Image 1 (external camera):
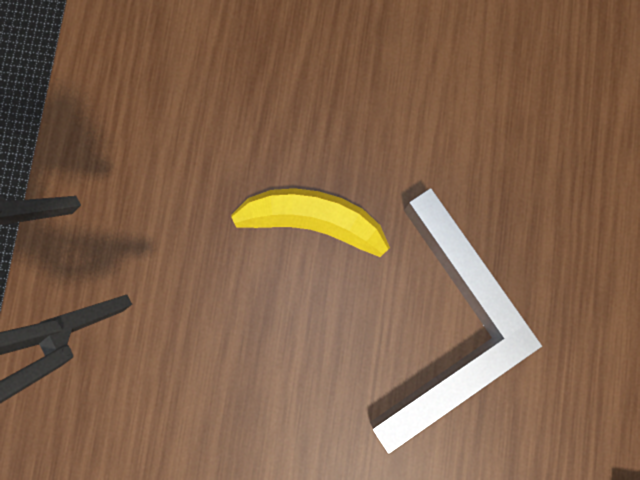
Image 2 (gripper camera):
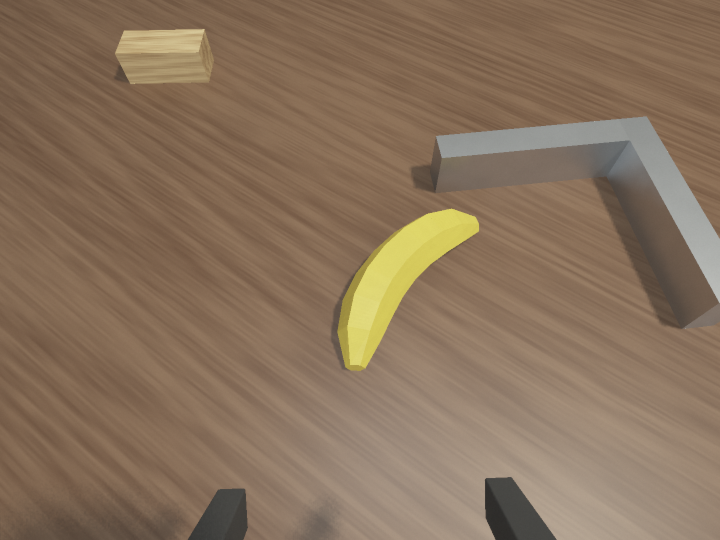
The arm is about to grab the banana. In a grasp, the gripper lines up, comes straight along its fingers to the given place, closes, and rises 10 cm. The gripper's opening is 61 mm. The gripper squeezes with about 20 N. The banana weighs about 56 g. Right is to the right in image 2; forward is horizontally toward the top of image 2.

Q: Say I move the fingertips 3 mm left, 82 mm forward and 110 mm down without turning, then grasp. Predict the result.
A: It slips out of the fingers as they lift.

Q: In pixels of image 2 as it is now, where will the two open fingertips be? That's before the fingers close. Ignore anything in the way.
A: (303, 353) and (415, 349)

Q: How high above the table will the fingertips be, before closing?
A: 11 mm

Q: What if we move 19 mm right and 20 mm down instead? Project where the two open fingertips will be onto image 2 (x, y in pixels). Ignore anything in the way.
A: (328, 513) and (536, 504)

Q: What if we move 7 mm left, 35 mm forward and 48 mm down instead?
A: (266, 414) and (426, 407)
